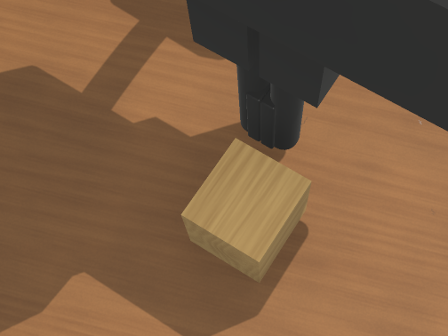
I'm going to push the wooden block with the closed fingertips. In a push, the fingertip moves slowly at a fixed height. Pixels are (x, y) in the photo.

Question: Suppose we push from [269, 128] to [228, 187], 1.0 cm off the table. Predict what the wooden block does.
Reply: It slides, and turns counterclockwise by about 25° (seen from above).
